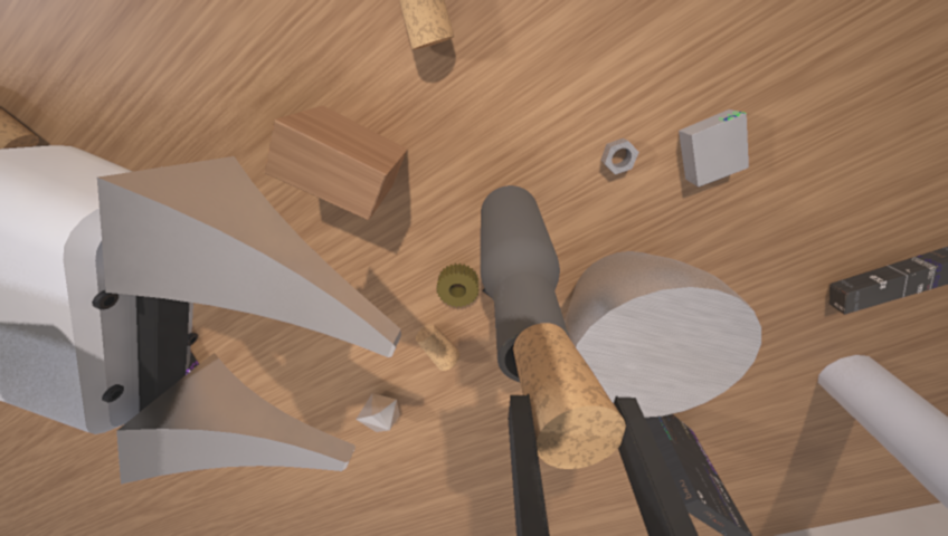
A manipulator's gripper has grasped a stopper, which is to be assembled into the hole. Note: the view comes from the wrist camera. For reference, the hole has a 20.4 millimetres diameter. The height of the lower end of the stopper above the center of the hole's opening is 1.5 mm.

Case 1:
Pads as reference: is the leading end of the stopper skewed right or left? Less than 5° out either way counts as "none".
left
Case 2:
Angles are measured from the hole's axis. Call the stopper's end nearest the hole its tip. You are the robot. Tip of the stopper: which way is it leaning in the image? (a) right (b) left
b
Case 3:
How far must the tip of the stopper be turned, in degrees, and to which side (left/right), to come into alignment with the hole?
8 degrees, right
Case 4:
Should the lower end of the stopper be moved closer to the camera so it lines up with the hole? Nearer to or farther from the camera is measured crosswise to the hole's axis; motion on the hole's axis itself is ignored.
no
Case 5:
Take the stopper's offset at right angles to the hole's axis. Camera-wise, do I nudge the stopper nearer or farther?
farther
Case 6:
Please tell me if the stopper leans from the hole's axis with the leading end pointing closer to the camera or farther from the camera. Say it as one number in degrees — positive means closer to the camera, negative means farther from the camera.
-4
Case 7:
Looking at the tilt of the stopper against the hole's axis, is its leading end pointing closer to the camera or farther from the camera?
farther
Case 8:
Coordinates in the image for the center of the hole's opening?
(535, 359)
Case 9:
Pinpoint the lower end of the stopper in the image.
(540, 345)
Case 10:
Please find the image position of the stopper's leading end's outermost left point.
(514, 352)
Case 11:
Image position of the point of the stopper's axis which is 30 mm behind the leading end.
(576, 427)
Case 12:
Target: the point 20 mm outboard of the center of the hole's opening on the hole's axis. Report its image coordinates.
(545, 413)
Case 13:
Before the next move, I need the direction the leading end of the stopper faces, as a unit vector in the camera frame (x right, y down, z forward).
[-0.10, -0.43, 0.90]
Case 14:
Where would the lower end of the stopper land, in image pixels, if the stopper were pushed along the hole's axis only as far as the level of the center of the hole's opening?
(540, 342)
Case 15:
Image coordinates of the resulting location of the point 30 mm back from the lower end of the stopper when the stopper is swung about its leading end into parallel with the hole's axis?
(559, 436)
